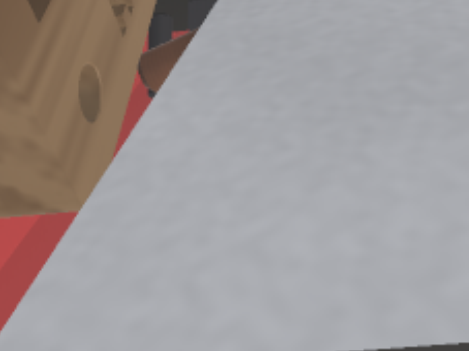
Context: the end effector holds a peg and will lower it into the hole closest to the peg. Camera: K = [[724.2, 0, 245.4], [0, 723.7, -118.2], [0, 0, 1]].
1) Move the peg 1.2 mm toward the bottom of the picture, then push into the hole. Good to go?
No. Swing the peg's back end 15.8° toward the bottom of the picture, pivoting on its tip. Then make that move, and guide it straight in.
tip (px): [144, 75]
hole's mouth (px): [91, 92]
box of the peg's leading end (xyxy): [137, 62, 150, 88]
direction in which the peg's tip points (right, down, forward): [-0.90, 0.42, 0.11]
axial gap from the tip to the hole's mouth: 6.7 mm
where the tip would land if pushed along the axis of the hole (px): [91, 81]
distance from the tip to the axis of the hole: 1.2 mm
